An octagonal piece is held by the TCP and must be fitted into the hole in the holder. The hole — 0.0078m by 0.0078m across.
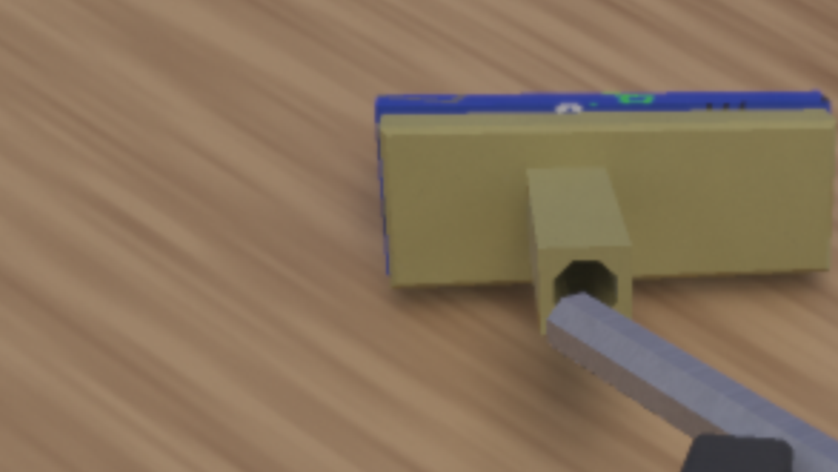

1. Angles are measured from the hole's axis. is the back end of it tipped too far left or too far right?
right

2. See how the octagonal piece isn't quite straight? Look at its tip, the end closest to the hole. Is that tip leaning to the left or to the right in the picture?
Left

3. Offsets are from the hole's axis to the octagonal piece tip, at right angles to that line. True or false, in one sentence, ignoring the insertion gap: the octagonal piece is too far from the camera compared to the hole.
False, it is not too far from the camera.

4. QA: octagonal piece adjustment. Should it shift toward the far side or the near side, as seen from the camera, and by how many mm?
Far side, 3.3 mm

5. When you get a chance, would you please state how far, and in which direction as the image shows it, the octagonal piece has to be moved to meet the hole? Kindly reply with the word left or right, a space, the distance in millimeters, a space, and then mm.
right 2.3 mm

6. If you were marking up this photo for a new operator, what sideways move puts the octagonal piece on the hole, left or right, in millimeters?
Right, 2.3 mm

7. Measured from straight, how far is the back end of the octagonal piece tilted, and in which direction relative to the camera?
8°, away from the camera

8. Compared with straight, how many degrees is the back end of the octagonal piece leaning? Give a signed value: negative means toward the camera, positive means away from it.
+8°

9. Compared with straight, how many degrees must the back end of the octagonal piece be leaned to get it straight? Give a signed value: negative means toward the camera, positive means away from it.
-8°
